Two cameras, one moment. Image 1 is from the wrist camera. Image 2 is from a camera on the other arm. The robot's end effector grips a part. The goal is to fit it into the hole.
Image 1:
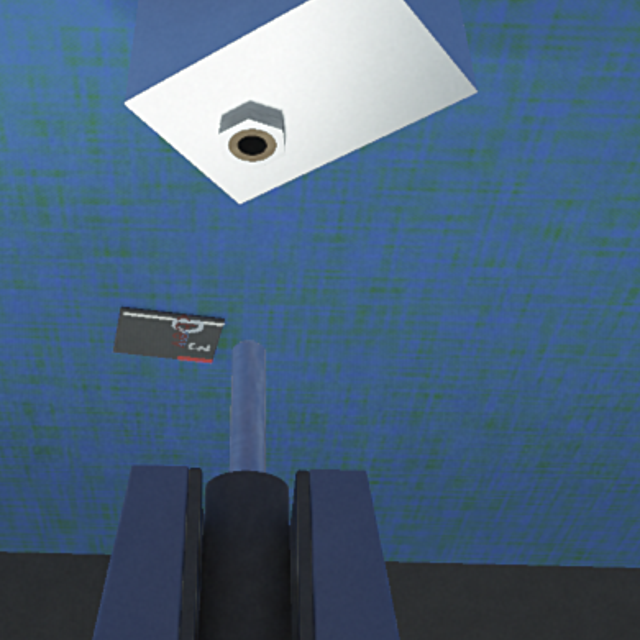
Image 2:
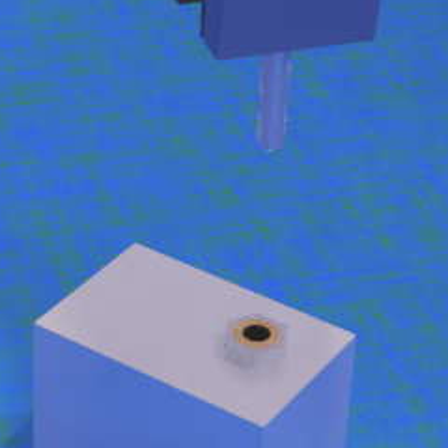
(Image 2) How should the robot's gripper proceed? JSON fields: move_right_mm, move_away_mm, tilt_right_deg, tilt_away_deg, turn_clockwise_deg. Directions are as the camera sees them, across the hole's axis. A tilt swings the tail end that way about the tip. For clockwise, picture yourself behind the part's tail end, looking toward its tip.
{"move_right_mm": 0.0, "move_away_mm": 0.1, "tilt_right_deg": 0, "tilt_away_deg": 0, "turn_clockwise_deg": 0}
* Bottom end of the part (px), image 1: [249, 346]
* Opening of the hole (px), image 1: [252, 145]
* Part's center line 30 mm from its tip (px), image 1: [245, 605]
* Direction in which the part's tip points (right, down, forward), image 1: [0.02, -0.70, 0.71]
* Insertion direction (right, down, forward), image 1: [0.01, -0.70, 0.71]
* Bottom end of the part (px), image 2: [270, 145]
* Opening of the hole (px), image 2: [256, 333]
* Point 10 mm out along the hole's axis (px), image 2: [260, 279]
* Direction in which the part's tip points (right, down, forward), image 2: [-0.03, 0.87, 0.48]
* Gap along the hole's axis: 33 mm
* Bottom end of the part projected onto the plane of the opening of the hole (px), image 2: [256, 333]
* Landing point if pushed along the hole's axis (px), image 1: [251, 145]
